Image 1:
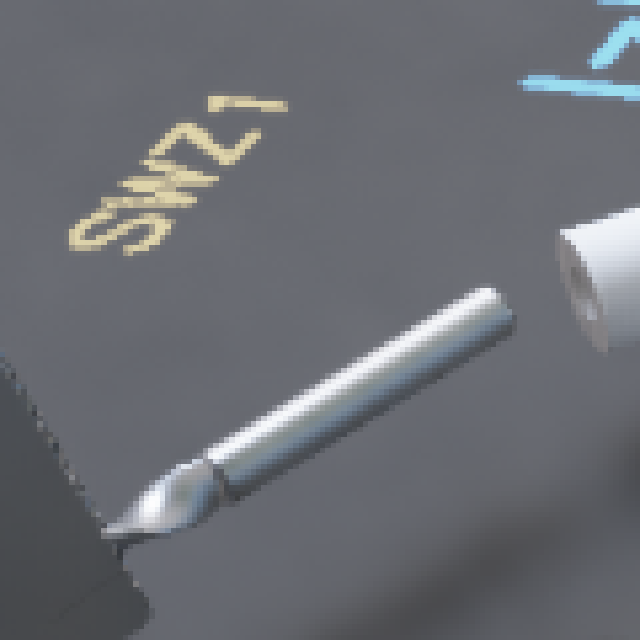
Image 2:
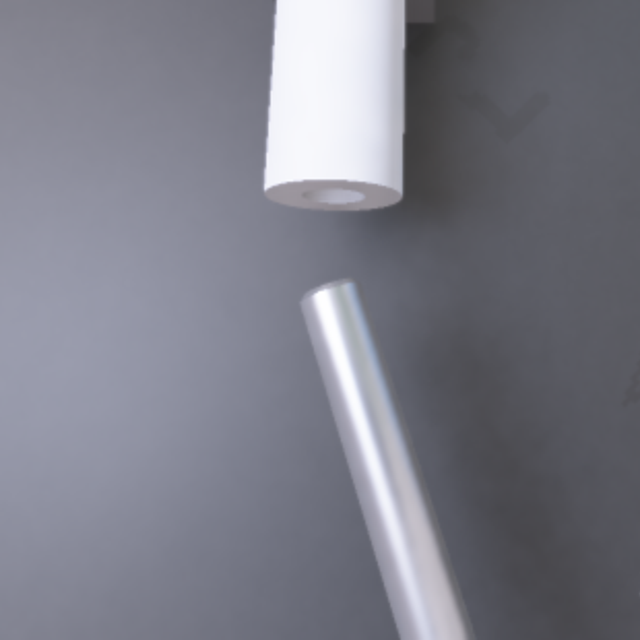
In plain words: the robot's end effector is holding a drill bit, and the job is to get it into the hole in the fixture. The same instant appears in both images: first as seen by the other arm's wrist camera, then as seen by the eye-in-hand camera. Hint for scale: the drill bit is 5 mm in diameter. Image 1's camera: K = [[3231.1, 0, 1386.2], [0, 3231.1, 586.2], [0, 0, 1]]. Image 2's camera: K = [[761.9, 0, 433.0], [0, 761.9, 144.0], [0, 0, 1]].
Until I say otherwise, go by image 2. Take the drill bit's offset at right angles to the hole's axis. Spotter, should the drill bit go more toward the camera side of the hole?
No

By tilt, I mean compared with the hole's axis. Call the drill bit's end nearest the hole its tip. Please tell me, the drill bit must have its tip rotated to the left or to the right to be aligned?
To the right.

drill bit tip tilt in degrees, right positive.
-19.4
